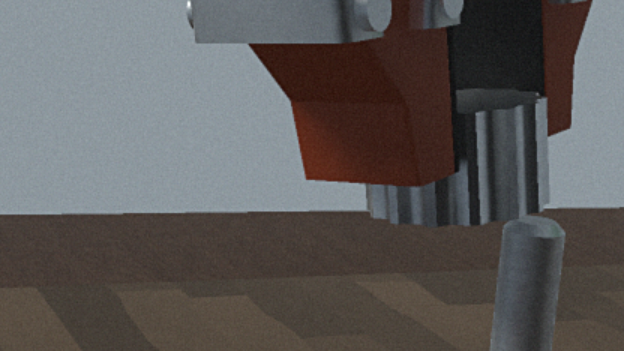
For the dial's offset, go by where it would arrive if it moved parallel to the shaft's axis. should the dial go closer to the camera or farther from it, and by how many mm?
farther from the camera, 5 mm

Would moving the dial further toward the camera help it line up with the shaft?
No

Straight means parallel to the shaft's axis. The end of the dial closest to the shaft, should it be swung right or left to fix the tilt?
It should be swung left.

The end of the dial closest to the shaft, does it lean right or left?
It leans right.

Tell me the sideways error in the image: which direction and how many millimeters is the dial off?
Left, 10 mm

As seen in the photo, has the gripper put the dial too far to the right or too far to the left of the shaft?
It has put it too far to the left.
